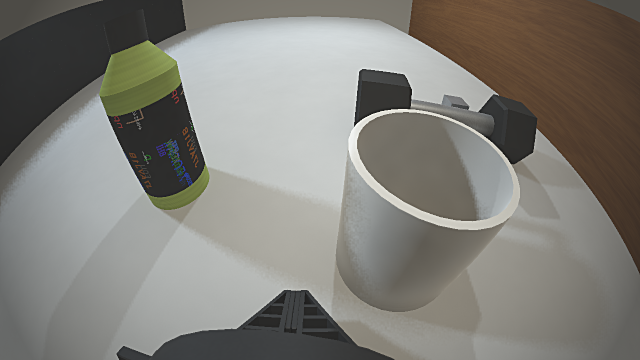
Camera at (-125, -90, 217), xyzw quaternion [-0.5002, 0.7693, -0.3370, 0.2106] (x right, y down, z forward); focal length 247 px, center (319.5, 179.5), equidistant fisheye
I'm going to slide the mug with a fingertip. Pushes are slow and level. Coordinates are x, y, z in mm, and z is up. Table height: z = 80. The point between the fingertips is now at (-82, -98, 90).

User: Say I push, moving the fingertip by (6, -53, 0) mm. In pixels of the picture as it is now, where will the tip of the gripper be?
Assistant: (377, 258)

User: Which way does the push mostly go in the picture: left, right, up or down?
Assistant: right

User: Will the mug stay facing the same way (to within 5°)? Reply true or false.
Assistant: true

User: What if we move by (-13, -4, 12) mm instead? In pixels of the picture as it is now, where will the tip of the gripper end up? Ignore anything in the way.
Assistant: (313, 315)
